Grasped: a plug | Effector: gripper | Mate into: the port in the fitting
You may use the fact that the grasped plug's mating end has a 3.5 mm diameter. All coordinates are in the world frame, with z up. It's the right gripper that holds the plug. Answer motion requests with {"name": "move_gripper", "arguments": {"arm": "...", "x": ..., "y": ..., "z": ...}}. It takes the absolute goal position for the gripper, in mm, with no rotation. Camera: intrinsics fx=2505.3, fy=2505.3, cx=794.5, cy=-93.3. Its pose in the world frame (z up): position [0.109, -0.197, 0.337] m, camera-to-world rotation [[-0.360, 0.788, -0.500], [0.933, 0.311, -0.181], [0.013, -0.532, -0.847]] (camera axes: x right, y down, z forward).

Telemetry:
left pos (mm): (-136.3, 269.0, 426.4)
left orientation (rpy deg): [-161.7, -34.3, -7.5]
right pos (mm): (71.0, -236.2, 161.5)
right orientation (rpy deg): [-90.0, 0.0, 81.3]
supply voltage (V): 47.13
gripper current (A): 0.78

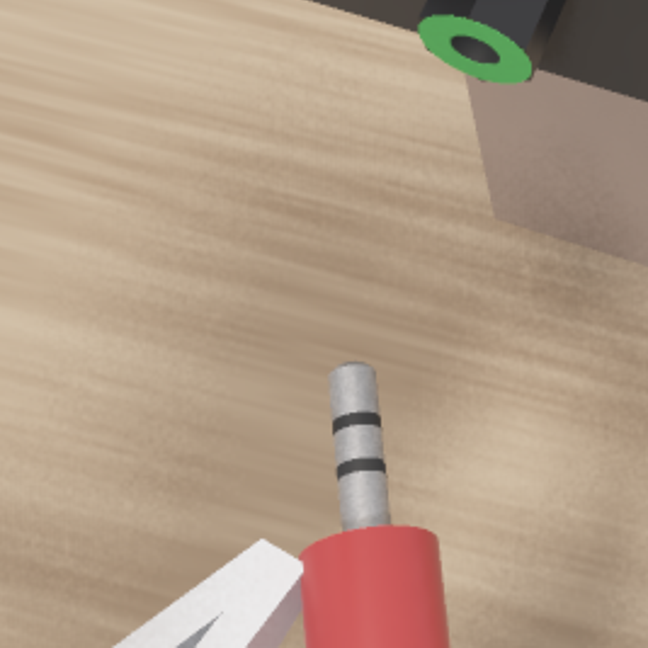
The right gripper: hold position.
{"name": "move_gripper", "arguments": {"arm": "right", "x": 71.0, "y": -236.2, "z": 161.5}}
